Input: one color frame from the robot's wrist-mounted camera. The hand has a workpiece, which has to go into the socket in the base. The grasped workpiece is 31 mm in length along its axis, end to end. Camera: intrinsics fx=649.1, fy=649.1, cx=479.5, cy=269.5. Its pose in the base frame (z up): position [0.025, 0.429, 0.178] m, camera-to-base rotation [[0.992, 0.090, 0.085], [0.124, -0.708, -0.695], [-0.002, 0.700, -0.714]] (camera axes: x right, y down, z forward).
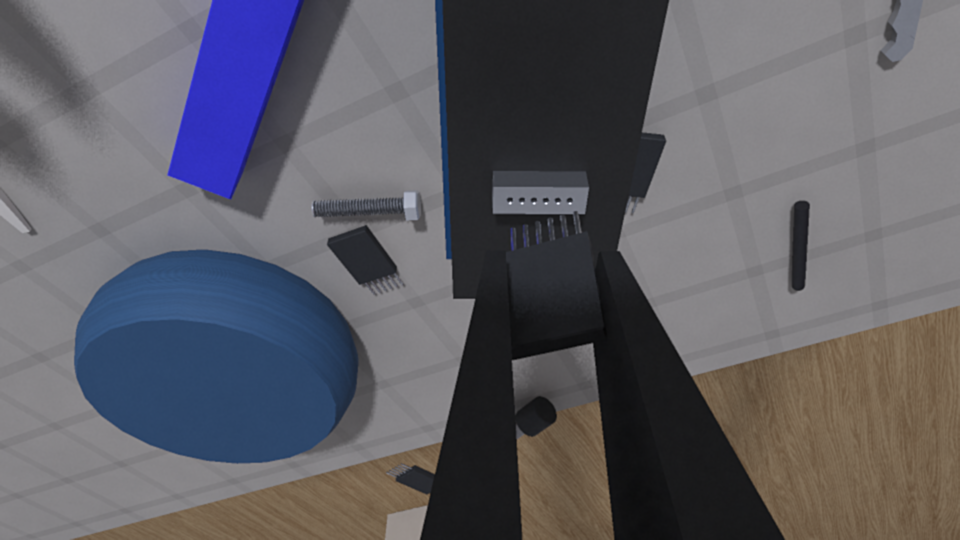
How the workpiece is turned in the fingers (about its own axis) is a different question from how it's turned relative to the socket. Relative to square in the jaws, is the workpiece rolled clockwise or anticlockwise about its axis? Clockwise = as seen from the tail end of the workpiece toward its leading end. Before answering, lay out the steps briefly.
Across its leading end, its midline runs from [511, 229] to [577, 212]
Square in the fingers, that would run from [509, 221] to [578, 221]
So it's rolled about 20° anticlockwise
Answer: anticlockwise
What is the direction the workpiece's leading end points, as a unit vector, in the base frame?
[0.00, 0.00, -1.00]
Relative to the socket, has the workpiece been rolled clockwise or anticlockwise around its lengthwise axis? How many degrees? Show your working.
Across its leading end, its midline runs from [511, 229] to [577, 212]
Matched to the socket, that would run from [509, 221] to [578, 221]
So it's rolled about 20° anticlockwise
Answer: 20° anticlockwise
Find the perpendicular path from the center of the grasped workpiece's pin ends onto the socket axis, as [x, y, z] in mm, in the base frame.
[0.6, -3.6, 0.0]
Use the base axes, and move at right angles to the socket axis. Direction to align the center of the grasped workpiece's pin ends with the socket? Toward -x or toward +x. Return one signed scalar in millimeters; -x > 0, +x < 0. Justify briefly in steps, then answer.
Move to the right ≈ -0.3 mm, along [0.96, 0.27, 0.00]
Move further from the camera ≈ 3.6 mm, along [0.27, -0.96, 0.00]
x: -0.3 × 0.96 + 3.6 × 0.27 = 0.7 mm
Answer: -0.7
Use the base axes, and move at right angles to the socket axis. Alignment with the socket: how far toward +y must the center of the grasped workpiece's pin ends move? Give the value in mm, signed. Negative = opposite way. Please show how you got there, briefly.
Move to the right ≈ -0.3 mm, along [0.96, 0.27, 0.00]
Move further from the camera ≈ 3.6 mm, along [0.27, -0.96, 0.00]
y: -0.3 × 0.27 + 3.6 × -0.96 = -3.5 mm
Answer: -3.5
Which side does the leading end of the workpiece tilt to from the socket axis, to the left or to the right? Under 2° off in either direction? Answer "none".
none
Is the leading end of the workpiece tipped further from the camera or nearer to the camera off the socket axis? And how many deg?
0°
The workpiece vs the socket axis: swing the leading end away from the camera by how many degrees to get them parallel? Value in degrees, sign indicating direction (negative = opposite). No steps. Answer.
0
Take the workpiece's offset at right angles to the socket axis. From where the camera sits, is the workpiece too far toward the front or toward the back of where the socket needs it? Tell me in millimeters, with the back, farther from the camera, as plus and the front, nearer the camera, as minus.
-3.6 mm
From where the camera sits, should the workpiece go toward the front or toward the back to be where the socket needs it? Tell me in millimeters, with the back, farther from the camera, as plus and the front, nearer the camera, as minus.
+3.6 mm
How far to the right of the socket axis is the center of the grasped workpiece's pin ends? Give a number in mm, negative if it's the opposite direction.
0.3
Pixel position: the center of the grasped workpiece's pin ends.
[543, 221]
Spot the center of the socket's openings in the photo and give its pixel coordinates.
[540, 200]
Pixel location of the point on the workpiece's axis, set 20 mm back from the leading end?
[551, 295]
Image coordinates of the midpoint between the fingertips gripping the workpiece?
[548, 278]
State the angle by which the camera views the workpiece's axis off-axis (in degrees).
40
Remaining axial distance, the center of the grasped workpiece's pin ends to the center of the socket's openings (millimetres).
11.1 mm
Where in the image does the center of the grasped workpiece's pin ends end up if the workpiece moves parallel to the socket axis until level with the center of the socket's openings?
[540, 186]
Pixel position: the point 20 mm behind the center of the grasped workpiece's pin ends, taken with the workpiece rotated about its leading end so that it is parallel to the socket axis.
[551, 295]
